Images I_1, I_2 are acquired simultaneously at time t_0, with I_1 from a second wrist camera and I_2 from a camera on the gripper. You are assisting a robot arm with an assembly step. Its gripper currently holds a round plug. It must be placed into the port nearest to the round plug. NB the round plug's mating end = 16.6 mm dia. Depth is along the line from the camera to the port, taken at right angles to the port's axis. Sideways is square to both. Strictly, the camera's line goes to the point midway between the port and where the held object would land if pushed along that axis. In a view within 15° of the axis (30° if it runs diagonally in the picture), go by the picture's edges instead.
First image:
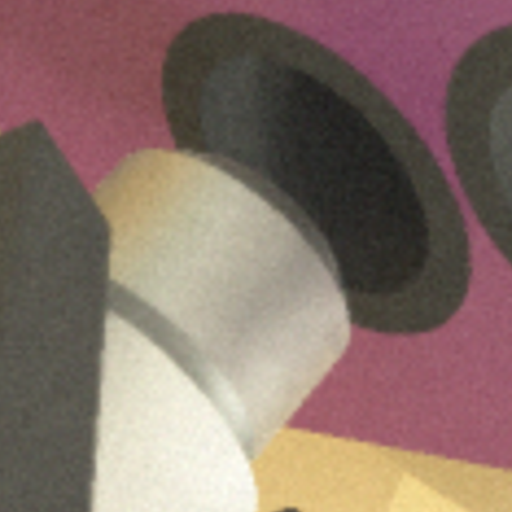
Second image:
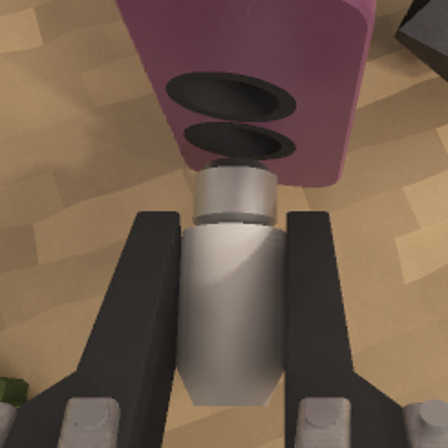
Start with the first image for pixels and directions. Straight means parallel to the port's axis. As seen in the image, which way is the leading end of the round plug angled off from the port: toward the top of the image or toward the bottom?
top
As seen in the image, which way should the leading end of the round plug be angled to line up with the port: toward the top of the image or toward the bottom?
bottom
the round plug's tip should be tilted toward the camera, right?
no
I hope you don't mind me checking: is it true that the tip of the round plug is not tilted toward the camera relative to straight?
No
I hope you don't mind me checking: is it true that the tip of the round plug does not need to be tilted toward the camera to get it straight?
Yes
